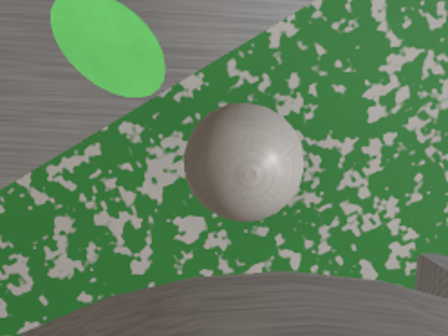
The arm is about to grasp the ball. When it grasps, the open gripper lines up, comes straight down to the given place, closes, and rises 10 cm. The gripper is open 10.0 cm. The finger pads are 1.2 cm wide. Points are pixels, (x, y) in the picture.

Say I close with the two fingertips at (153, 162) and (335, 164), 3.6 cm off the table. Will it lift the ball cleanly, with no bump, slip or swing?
Yes
